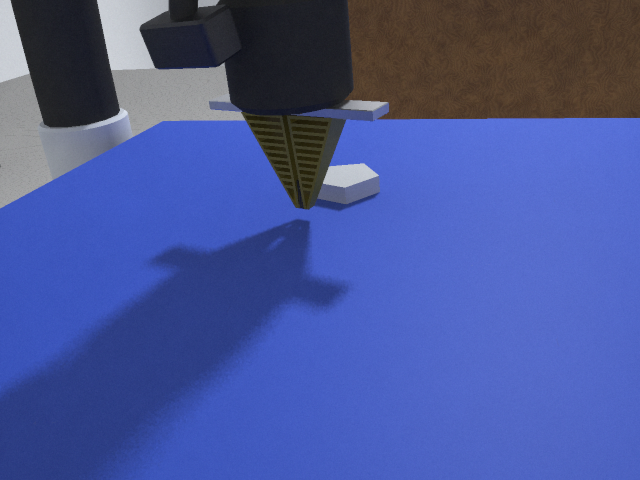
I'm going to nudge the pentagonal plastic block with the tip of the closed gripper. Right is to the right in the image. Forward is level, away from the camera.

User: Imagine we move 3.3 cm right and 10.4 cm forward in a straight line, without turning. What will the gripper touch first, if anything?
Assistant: The pentagonal plastic block
